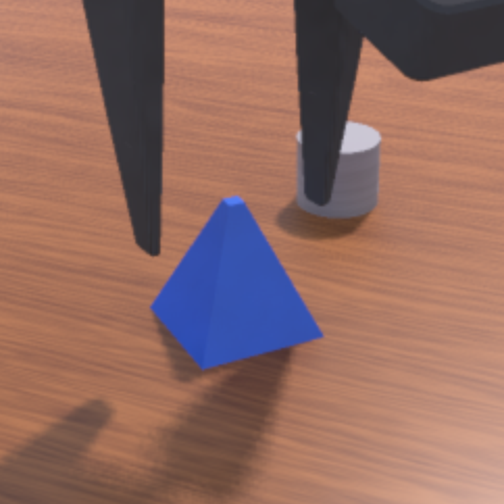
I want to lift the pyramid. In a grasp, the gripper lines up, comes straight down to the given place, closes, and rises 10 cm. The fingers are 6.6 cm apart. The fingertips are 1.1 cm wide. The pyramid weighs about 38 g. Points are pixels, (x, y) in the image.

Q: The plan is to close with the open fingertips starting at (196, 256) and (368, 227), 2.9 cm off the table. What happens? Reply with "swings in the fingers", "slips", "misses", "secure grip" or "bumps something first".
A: secure grip
